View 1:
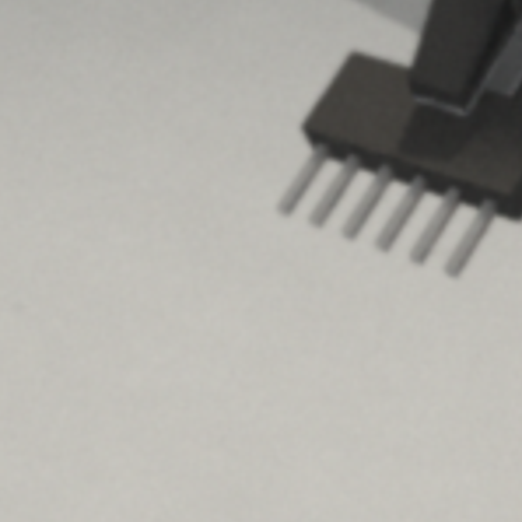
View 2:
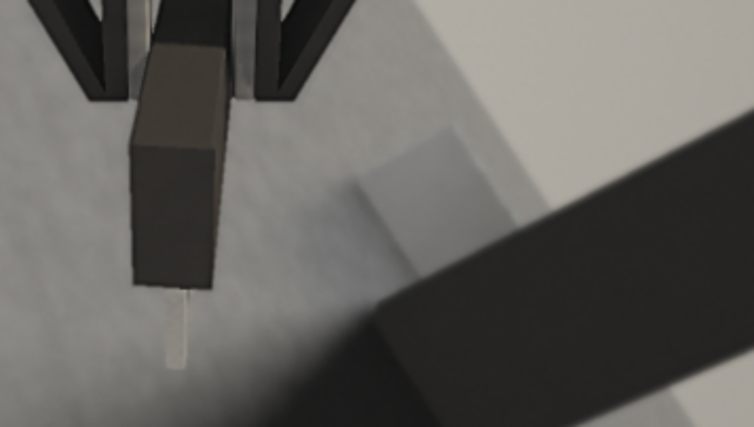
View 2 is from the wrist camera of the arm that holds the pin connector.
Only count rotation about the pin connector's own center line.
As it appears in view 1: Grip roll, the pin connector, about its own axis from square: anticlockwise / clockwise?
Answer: anticlockwise
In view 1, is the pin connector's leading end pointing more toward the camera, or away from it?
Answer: toward
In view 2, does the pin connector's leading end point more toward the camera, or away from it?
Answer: away
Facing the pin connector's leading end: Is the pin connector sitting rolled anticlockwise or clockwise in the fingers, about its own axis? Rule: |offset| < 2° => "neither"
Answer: anticlockwise
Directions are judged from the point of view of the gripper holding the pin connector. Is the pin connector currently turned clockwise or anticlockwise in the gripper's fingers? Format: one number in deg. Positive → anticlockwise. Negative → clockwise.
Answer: -5
